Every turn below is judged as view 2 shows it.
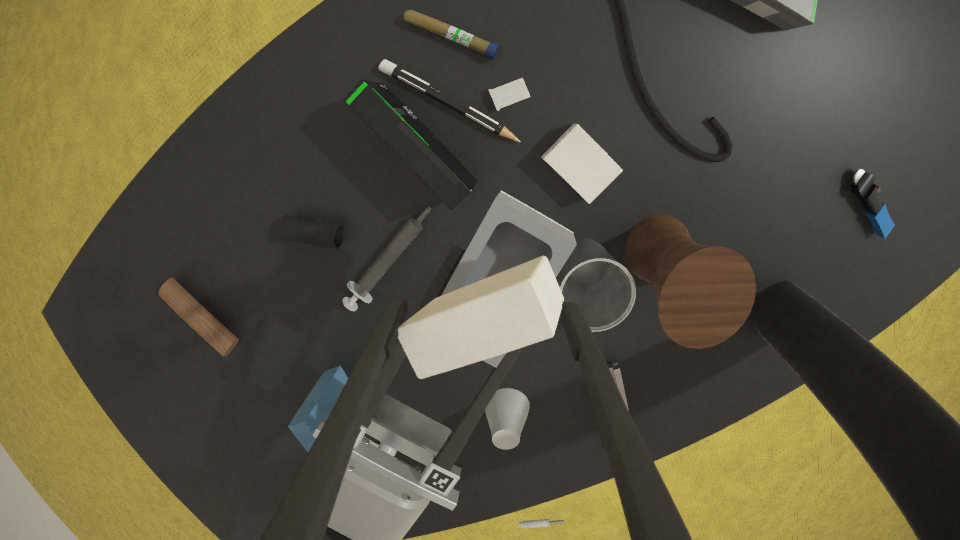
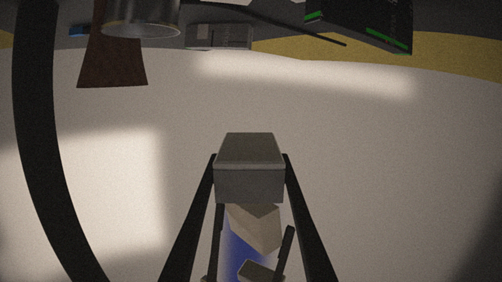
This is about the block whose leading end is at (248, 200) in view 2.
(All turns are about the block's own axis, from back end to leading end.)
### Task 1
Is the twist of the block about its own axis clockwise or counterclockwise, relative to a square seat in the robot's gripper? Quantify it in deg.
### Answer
25° clockwise
